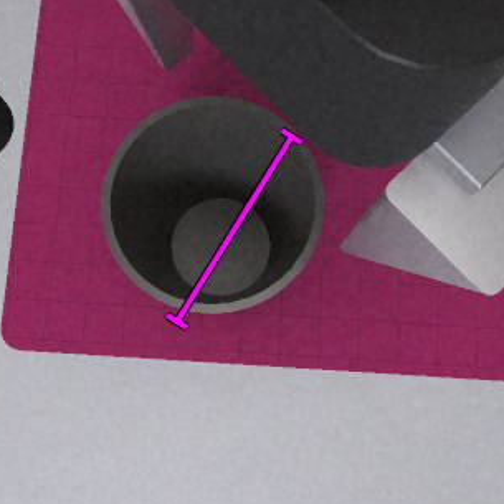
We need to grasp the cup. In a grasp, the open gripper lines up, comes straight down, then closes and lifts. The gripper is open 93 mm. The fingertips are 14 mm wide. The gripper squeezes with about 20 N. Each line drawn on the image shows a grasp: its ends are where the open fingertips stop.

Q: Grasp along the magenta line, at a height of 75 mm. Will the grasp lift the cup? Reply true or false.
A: true
